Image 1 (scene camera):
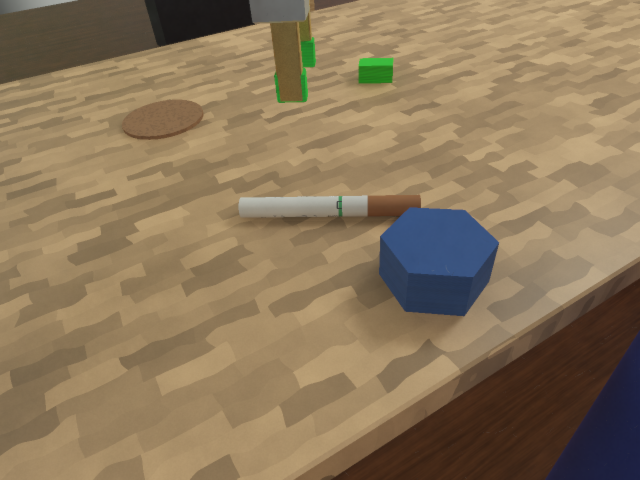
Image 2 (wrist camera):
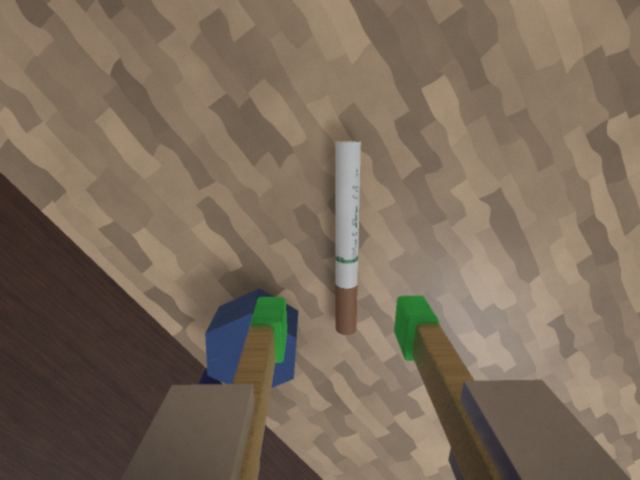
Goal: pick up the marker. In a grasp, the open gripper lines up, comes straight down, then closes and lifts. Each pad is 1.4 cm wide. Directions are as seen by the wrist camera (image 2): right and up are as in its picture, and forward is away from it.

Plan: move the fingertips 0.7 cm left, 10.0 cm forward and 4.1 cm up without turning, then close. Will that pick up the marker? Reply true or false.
false

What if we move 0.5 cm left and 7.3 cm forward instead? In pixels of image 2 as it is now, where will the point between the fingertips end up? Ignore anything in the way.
[325, 286]

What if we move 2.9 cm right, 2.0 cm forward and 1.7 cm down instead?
[403, 343]
